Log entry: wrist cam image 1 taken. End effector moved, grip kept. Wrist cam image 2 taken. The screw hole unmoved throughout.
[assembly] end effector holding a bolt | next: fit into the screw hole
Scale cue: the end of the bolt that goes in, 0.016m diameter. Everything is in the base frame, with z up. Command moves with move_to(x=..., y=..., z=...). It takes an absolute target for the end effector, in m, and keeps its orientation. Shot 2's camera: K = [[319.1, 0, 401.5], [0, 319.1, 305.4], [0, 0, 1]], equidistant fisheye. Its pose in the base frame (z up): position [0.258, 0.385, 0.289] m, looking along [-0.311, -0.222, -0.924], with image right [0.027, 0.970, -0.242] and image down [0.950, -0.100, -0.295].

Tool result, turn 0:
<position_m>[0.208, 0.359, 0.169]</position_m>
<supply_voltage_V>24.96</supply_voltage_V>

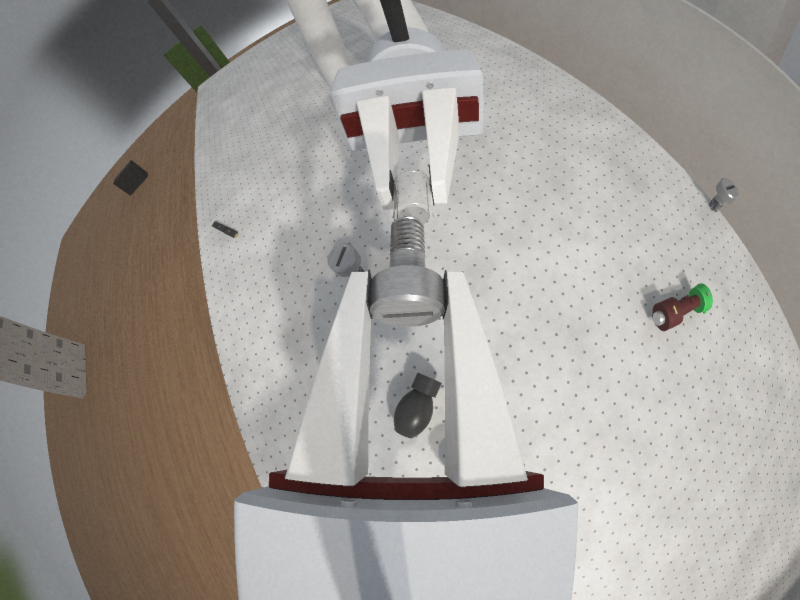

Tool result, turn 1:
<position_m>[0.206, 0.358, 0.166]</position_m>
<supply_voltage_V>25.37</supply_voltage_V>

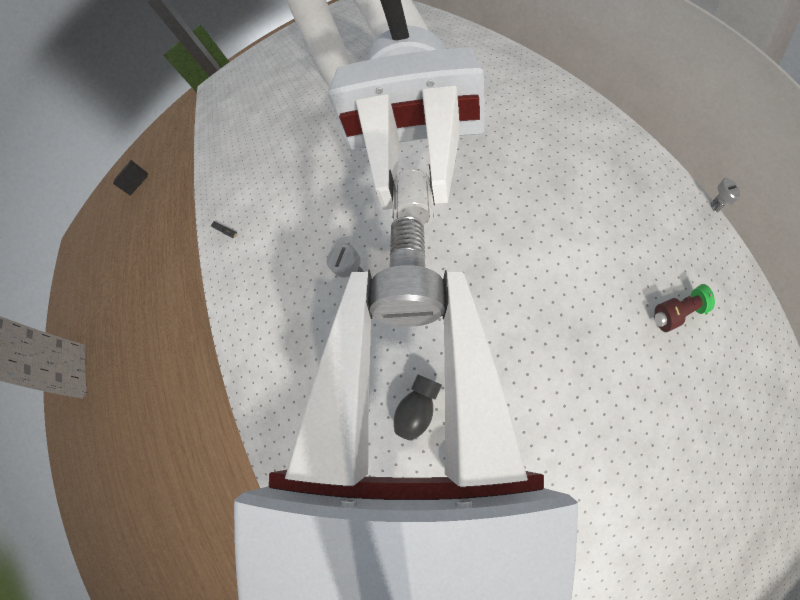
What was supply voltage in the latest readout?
25.37 V
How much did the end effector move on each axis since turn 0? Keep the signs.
[-0.002, -0.001, -0.003]
